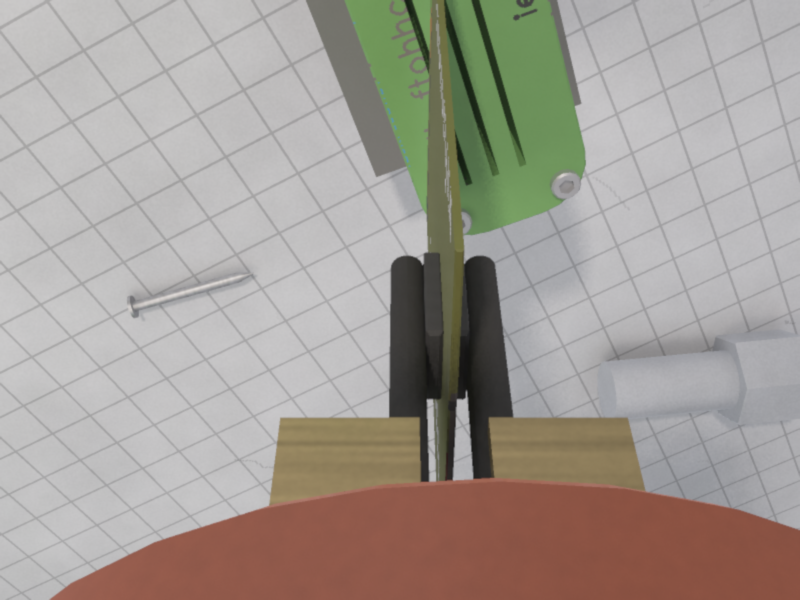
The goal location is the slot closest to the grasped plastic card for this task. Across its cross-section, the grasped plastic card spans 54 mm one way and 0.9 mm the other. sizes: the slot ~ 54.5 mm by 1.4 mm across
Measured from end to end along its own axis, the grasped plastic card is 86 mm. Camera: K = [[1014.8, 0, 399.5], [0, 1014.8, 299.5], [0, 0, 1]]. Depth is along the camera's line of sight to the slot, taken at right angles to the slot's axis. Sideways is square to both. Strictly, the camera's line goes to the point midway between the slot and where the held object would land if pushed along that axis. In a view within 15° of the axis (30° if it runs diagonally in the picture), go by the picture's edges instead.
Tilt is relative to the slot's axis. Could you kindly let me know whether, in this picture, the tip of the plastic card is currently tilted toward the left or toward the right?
The tip is tilted toward the right.
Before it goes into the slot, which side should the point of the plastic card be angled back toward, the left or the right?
It should be angled back toward the left.
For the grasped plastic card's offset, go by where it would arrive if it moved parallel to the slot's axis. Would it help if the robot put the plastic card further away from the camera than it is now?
No
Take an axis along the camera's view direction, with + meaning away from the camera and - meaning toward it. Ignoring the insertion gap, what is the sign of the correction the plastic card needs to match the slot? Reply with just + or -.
-
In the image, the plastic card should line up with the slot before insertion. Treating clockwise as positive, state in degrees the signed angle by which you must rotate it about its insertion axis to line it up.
-18°
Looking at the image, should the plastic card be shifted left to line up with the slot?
No
